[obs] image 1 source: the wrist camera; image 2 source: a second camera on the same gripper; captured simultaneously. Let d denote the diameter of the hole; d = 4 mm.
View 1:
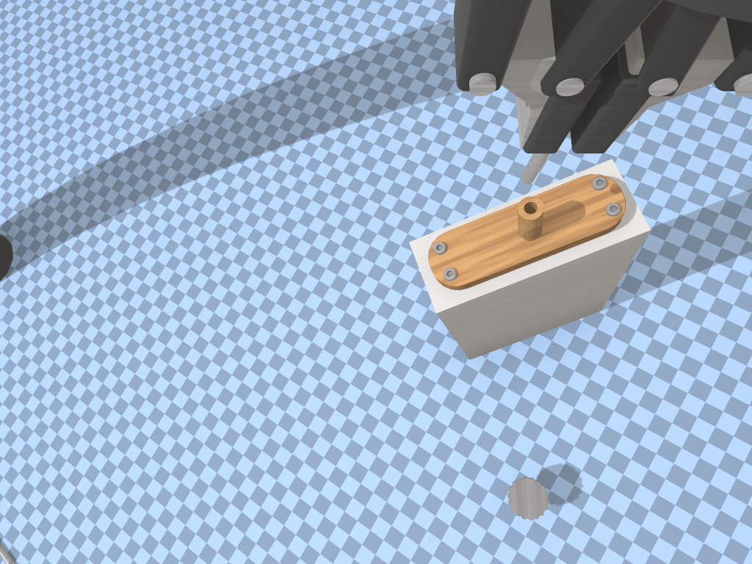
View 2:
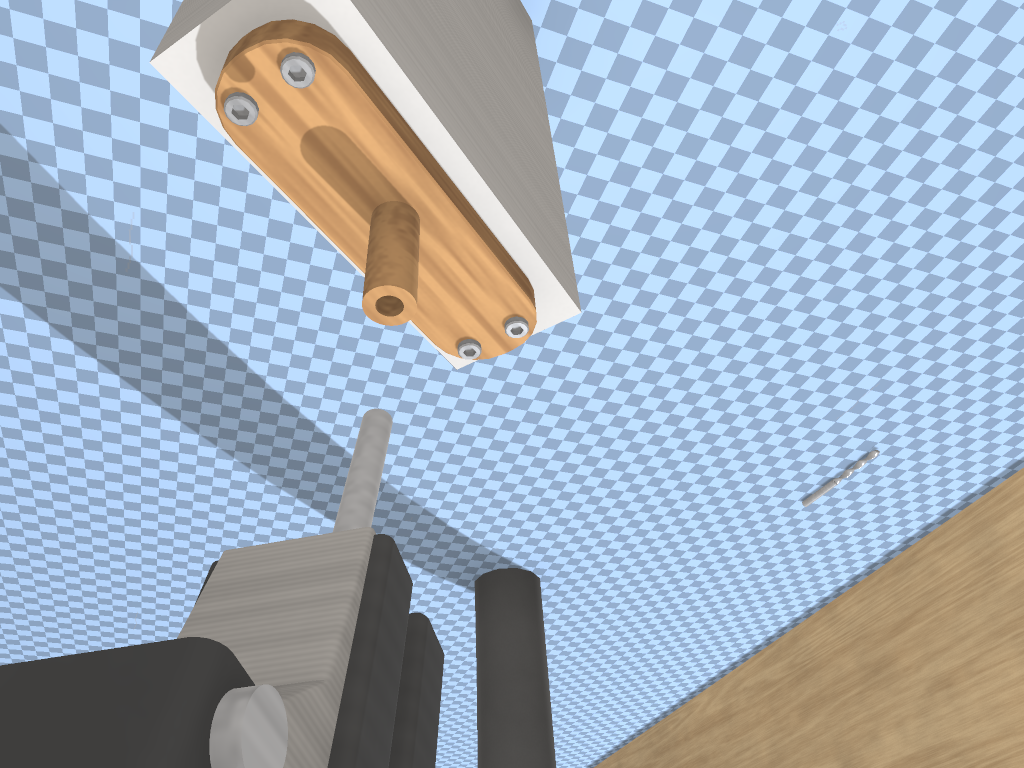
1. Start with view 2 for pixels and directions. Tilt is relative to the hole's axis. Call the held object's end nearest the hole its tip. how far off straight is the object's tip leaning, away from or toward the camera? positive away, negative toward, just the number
+13°

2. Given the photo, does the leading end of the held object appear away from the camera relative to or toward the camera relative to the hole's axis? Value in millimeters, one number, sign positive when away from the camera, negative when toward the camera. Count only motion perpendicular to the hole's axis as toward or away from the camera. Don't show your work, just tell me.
1.4

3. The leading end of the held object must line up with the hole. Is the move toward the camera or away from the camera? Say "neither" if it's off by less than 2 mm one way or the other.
neither

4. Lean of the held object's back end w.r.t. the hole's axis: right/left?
left

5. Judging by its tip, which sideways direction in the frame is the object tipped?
Right
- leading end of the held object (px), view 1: (527, 178)
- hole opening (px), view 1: (530, 207)
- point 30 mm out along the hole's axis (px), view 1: (532, 163)
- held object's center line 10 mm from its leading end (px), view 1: (537, 161)
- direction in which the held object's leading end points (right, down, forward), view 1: [0.00, 0.27, 0.96]
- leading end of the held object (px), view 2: (378, 418)
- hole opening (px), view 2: (389, 306)
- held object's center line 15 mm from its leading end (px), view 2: (358, 502)
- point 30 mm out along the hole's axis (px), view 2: (376, 484)
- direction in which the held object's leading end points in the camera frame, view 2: [0.00, -0.57, 0.82]
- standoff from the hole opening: 19.3 mm
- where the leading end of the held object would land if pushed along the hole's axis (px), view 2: (386, 313)
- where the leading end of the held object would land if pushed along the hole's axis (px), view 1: (526, 205)

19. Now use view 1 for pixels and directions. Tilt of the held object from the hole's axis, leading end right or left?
left

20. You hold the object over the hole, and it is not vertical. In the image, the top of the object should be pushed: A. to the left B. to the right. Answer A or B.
A
